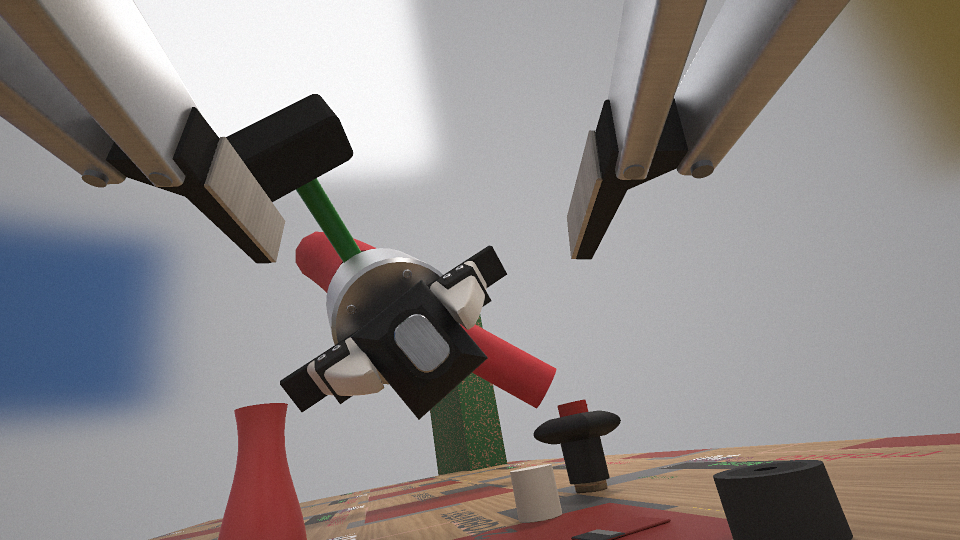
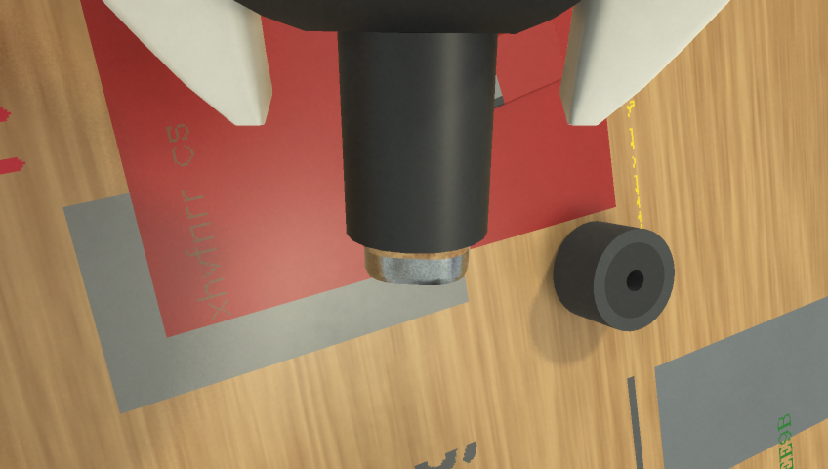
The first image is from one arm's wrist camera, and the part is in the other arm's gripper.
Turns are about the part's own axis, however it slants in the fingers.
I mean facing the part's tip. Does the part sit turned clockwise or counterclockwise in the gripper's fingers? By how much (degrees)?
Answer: 6.2° counterclockwise

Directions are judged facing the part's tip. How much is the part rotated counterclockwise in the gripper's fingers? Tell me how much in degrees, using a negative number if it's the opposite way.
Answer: 6.2

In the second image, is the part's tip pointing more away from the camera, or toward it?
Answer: away

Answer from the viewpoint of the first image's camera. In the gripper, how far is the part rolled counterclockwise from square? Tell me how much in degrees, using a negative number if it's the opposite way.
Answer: 6.2
